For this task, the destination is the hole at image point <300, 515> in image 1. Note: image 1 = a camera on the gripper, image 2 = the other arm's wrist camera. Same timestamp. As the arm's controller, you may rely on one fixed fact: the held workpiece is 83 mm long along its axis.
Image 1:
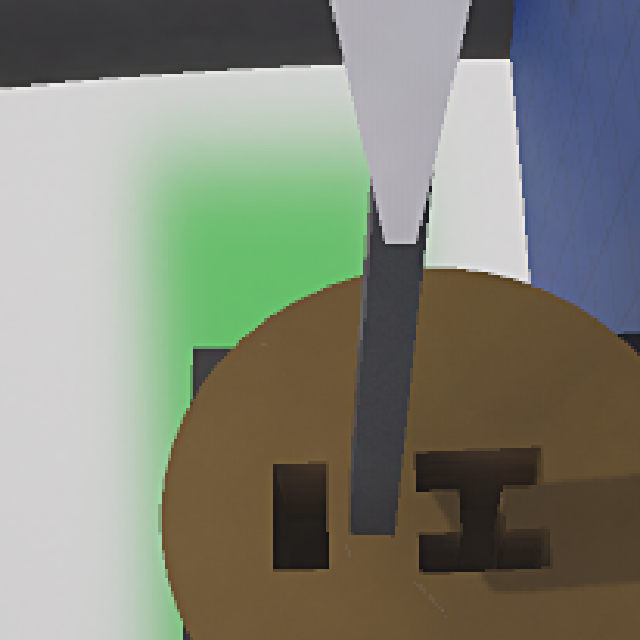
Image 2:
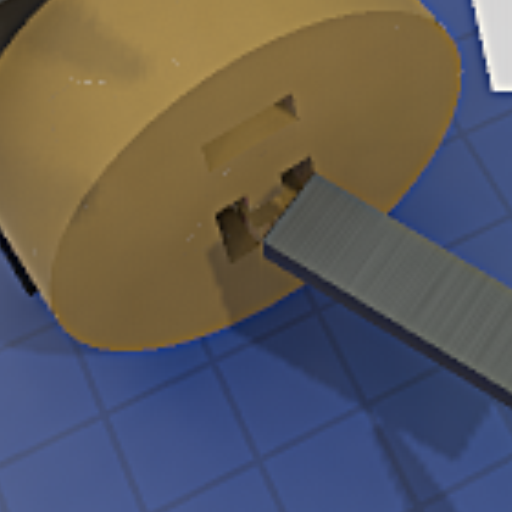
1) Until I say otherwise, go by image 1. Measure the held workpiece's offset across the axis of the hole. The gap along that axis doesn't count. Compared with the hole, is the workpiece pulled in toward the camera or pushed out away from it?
Pulled in
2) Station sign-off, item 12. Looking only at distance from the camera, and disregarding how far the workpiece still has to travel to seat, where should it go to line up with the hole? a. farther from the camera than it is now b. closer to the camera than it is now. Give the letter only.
a
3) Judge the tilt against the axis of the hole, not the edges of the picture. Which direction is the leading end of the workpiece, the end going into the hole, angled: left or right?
left
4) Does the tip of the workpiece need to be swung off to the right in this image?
Yes.
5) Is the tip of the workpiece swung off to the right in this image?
No.
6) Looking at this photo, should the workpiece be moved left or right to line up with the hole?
It should be moved left.
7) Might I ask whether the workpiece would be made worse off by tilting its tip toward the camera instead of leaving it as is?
Yes
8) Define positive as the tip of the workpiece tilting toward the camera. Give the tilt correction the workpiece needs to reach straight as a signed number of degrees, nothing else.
-22
